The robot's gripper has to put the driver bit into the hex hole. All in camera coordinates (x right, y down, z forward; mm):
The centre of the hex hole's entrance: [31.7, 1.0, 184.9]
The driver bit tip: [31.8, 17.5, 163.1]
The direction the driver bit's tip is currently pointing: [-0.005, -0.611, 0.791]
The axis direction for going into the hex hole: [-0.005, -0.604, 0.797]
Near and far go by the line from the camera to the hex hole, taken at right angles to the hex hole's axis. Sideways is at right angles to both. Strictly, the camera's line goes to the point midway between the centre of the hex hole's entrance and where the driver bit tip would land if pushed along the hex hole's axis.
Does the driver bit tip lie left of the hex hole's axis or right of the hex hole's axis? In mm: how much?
0.0 mm

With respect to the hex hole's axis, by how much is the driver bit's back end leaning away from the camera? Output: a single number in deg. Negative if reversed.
1

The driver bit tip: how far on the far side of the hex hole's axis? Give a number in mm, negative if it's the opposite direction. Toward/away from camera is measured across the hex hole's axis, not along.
0.0

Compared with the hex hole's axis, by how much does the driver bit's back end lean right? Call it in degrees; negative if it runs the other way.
0
